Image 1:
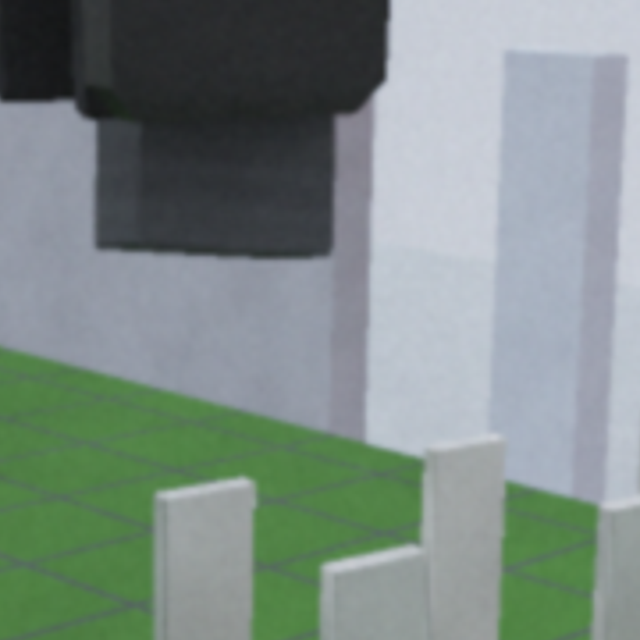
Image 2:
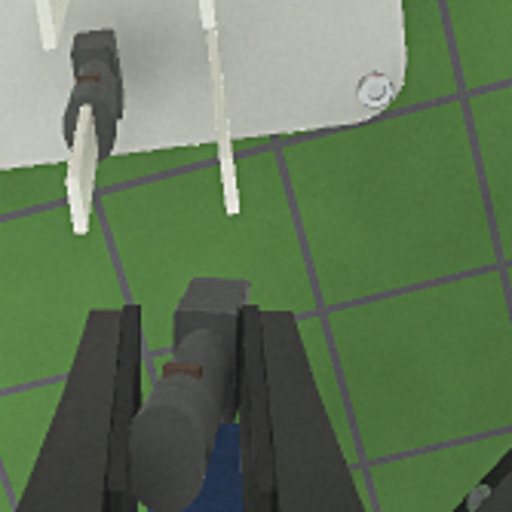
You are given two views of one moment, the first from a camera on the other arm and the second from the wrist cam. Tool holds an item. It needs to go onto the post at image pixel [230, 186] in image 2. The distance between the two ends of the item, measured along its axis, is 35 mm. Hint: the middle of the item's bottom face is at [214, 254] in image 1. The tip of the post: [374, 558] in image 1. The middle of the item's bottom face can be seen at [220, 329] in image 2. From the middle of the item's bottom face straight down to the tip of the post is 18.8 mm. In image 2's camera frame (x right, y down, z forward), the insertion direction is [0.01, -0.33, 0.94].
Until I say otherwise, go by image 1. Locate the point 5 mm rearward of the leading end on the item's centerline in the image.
[216, 164]
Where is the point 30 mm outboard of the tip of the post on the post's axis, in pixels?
[389, 55]
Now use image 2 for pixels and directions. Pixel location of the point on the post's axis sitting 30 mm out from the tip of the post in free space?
[242, 286]
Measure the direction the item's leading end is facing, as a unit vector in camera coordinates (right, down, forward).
[0.18, -0.23, 0.96]
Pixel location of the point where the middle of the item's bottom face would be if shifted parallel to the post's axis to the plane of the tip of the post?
[215, 263]
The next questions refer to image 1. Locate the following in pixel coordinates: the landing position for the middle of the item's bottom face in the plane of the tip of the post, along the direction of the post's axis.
[210, 574]
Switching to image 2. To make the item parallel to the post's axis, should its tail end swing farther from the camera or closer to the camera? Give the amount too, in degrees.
6.9° farther
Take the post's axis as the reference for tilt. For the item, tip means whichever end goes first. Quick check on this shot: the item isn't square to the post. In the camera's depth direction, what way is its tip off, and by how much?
Away from the camera, 6.9°
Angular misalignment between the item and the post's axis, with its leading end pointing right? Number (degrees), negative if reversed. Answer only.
9.4
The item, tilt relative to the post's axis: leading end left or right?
right
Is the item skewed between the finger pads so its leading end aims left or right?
right
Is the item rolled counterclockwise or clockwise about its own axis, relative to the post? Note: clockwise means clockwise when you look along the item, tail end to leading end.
clockwise
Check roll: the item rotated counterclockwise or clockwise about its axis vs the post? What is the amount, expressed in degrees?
7.7° clockwise
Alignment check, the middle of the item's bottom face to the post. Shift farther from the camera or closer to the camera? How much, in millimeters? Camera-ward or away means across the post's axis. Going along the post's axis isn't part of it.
9.8 mm closer
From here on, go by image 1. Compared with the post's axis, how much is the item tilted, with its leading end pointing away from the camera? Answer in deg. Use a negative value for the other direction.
-11.6
